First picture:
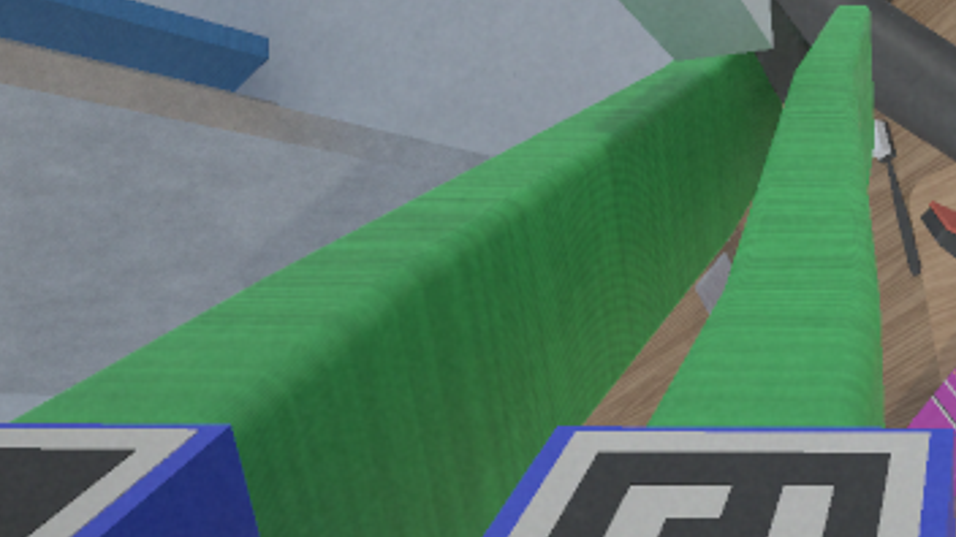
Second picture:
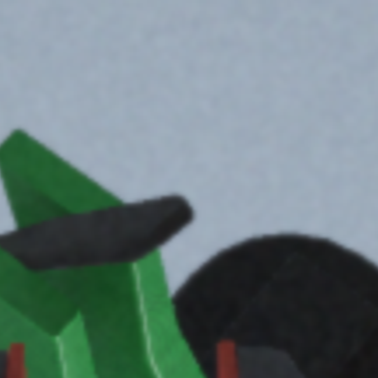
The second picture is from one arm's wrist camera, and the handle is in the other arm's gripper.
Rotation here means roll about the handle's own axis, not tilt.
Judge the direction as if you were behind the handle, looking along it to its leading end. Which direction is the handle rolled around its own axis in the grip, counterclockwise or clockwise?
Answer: Counterclockwise

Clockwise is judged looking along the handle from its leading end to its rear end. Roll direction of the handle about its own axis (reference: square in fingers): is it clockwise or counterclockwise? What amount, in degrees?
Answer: Clockwise, 8°

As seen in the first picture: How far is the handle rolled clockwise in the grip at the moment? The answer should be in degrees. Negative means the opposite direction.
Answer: -8

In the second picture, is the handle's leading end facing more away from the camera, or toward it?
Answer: Toward
